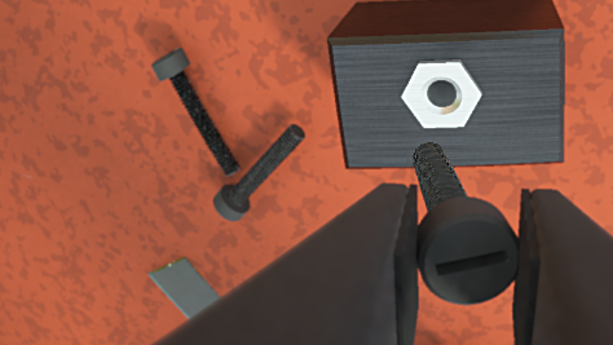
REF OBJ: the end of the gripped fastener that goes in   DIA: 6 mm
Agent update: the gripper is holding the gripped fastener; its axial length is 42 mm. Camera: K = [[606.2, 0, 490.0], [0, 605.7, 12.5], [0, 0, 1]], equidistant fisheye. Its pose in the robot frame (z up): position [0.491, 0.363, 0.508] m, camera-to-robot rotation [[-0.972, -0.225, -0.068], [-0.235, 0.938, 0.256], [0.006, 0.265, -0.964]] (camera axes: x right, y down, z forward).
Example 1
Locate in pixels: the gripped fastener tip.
[429, 157]
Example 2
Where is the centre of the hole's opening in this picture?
[441, 96]
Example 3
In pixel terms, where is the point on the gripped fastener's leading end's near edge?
[431, 141]
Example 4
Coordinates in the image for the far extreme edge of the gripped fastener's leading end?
[427, 173]
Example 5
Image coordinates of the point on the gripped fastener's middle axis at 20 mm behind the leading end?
[444, 196]
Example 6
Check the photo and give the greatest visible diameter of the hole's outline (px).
30
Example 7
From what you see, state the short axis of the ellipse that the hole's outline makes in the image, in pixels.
28
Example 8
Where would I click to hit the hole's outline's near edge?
[443, 82]
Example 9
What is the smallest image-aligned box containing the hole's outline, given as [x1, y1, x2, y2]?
[426, 82, 456, 109]
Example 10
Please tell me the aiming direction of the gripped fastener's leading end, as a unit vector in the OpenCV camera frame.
[-0.21, -0.04, 0.98]
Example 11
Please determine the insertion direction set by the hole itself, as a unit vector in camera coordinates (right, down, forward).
[-0.01, -0.27, 0.96]
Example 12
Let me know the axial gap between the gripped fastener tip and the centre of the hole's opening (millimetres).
32.8
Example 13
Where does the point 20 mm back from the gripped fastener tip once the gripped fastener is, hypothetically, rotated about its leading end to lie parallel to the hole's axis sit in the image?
[417, 224]
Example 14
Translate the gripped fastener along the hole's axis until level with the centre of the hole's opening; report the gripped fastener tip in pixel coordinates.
[442, 85]
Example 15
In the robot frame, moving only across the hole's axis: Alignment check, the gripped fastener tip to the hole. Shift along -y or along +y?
+y
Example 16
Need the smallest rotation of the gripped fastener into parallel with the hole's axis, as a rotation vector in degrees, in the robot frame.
[-15, 8, 0]
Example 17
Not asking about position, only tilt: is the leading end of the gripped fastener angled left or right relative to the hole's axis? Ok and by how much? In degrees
8.9 degrees left
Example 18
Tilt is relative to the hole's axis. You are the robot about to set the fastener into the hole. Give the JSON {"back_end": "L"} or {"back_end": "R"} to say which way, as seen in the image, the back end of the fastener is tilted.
{"back_end": "R"}
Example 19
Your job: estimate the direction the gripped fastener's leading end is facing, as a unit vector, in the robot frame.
[0.14, 0.26, -0.96]
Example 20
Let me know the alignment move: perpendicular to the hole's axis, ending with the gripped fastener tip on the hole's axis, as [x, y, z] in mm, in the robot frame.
[-0.3, 2.4, 0.0]
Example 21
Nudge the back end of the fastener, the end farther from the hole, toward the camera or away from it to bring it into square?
Away from it
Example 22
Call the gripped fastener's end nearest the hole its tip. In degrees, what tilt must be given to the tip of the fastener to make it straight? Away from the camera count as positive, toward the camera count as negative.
-14.7°
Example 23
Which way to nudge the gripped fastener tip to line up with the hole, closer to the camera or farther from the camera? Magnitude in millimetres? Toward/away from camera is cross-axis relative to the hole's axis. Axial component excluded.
2.4 mm farther
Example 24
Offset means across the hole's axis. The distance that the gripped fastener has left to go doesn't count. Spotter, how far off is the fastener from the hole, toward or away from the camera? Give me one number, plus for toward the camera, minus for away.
+2.4 mm
